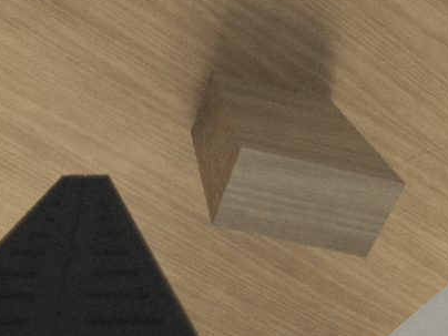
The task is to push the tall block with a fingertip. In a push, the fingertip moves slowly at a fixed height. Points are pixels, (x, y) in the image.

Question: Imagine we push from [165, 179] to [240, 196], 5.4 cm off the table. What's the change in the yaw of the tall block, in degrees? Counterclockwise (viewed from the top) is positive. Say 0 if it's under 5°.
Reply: 20
